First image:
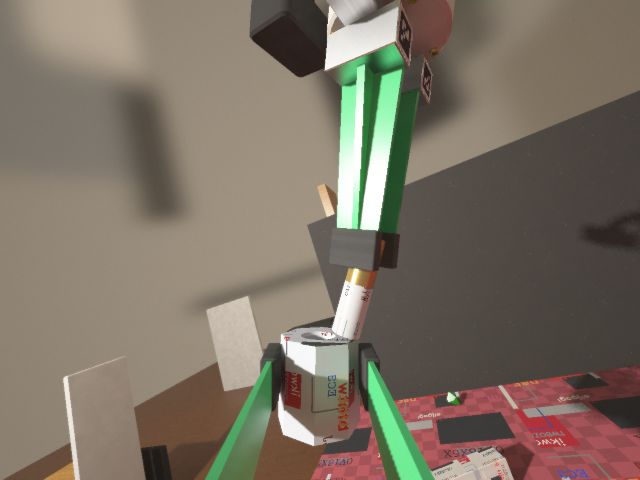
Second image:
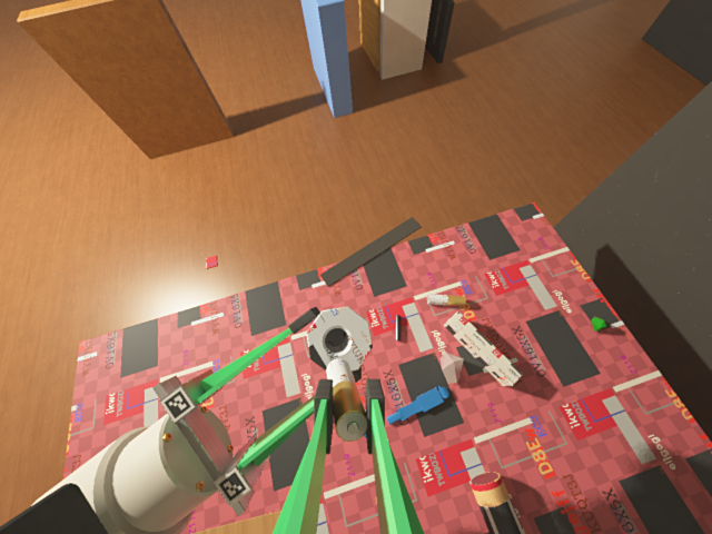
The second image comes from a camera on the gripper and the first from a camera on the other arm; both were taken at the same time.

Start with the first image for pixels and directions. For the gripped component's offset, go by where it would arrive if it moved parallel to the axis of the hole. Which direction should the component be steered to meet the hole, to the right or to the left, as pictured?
It should be steered to the left.
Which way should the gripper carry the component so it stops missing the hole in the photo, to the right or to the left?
It should carry it to the left.
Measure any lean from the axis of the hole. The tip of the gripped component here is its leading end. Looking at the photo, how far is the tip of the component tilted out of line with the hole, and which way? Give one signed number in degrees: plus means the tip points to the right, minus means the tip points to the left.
-15.4°
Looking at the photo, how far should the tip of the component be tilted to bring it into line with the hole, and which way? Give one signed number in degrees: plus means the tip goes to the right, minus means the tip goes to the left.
15.4°
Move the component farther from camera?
Yes
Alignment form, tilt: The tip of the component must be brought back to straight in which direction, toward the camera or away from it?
The tip must be brought back 5.0° toward the camera.
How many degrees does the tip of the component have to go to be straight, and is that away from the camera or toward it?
5.0°, toward the camera
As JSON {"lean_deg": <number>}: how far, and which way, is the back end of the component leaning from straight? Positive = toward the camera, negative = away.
{"lean_deg": 5.0}
